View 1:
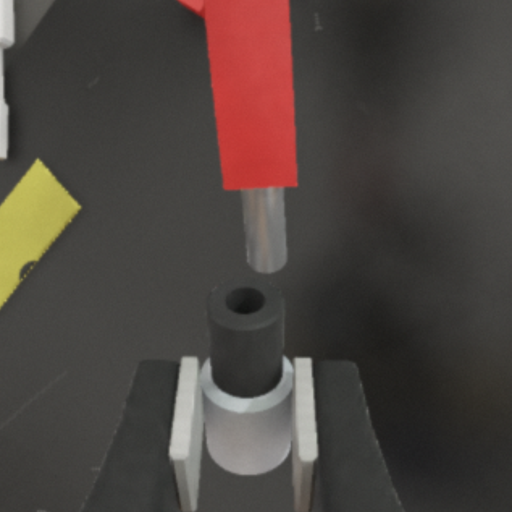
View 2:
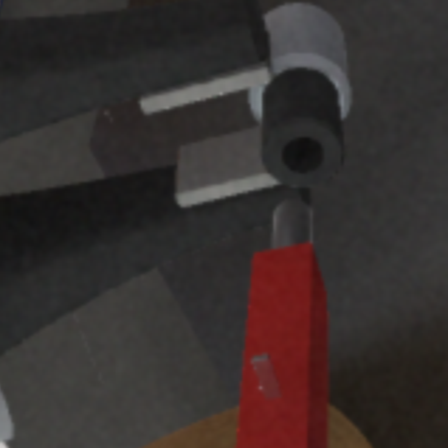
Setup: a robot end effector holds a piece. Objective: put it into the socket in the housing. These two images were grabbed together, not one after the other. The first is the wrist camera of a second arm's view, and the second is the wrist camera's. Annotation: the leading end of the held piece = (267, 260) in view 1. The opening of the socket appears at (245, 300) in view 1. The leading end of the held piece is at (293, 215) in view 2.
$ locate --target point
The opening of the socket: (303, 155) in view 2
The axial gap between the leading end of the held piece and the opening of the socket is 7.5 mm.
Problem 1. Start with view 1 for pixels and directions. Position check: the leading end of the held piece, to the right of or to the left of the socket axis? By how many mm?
Right, 2.6 mm
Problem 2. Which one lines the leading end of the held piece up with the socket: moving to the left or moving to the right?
Left
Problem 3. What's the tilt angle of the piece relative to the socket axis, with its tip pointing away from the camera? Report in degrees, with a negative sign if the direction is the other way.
1
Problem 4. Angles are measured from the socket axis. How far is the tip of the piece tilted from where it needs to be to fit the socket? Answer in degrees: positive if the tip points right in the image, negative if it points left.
+4°
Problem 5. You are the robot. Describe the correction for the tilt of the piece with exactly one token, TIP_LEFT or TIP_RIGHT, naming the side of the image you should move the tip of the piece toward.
TIP_LEFT
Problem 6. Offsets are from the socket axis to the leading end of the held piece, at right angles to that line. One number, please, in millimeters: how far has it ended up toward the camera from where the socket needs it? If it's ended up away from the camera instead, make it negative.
+2.0 mm
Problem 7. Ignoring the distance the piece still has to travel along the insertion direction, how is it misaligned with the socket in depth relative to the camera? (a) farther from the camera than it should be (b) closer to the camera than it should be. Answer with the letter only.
b
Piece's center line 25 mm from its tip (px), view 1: (250, 44)
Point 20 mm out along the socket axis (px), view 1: (241, 152)
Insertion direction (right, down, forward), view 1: [0.00, 0.82, 0.57]
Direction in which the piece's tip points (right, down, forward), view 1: [0.06, 0.80, 0.59]
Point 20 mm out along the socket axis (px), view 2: (308, 261)
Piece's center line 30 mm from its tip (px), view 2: (285, 394)
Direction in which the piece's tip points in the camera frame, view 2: [0.04, -0.59, 0.81]
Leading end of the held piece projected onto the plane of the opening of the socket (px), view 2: (292, 177)
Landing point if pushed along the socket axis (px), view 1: (267, 311)
